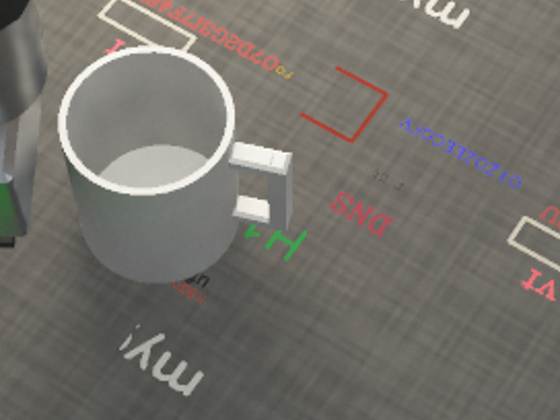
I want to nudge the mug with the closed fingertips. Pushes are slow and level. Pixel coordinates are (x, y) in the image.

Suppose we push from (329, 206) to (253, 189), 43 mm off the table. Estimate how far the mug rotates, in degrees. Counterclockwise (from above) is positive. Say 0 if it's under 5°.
0
